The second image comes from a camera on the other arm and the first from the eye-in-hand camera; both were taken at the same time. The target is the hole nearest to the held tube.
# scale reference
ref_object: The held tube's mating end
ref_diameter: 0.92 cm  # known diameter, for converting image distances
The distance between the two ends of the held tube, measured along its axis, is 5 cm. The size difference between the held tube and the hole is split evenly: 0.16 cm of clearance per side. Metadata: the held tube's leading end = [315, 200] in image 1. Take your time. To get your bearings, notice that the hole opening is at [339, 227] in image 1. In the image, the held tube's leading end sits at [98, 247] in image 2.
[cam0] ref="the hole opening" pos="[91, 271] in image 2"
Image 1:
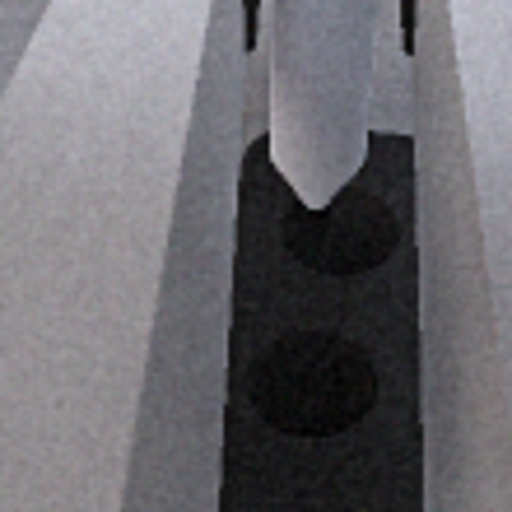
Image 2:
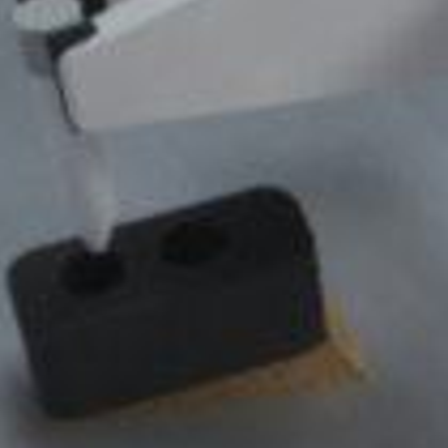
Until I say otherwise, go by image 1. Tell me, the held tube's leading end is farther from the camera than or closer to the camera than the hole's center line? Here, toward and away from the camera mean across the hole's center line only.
Closer
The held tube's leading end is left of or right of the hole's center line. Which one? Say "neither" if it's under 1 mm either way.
Left
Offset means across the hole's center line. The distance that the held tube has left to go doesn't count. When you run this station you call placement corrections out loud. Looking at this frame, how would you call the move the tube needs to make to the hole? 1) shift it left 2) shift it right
2
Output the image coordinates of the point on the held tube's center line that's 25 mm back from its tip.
[323, 24]
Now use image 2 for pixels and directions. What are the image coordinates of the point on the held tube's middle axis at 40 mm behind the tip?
[57, 62]
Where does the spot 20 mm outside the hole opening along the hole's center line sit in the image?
[70, 187]
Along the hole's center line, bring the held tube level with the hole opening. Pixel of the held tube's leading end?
[105, 276]
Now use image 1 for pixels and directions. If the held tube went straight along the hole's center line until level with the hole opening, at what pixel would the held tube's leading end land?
[315, 241]
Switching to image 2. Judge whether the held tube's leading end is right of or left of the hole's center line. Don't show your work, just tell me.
Right
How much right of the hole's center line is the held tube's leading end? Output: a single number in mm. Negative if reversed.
+2.3
